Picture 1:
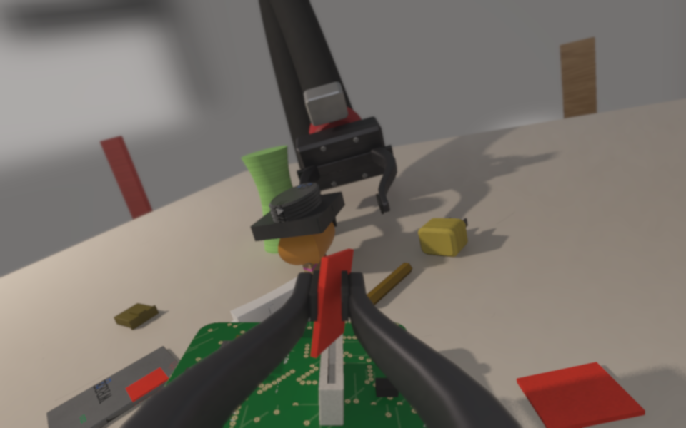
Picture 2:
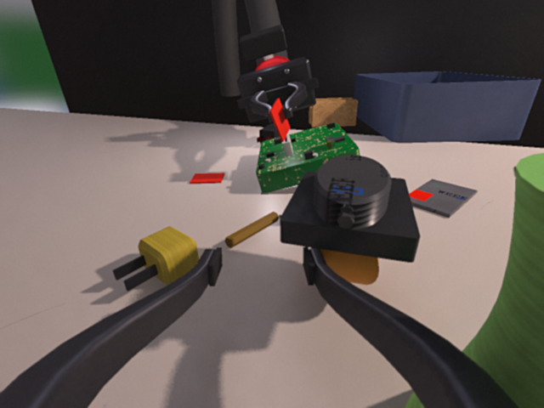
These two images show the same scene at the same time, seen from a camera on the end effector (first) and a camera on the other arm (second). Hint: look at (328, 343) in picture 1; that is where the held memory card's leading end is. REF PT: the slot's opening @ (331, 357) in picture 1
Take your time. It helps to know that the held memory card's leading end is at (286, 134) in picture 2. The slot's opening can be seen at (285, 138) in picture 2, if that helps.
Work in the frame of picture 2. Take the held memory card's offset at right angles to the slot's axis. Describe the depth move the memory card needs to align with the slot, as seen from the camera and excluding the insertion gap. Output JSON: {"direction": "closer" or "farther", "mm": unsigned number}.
{"direction": "farther", "mm": 2}
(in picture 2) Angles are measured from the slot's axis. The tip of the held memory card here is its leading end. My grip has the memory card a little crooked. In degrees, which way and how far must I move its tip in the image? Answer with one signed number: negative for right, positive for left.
7°
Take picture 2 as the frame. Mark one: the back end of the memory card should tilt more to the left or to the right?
right
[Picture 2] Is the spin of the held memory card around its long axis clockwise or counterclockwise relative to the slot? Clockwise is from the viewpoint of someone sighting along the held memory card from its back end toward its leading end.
Clockwise
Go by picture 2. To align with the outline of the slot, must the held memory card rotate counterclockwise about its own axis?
Yes
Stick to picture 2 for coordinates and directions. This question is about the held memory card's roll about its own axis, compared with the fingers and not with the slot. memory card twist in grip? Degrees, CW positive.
+22°
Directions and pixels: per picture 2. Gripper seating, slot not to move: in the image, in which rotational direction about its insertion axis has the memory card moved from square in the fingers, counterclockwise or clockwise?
Clockwise
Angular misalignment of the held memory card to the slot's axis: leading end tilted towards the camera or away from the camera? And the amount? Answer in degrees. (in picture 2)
13° away
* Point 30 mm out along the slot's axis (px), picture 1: (331, 278)
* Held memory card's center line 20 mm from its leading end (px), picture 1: (335, 287)
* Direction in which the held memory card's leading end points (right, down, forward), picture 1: [-0.12, 0.99, 0.08]
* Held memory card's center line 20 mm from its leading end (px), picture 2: (278, 116)
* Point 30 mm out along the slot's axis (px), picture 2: (278, 107)
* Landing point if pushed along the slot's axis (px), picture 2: (287, 138)
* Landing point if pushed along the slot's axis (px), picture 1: (328, 353)
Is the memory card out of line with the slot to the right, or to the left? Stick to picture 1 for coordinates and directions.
left
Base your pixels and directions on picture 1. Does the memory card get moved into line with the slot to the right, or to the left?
right
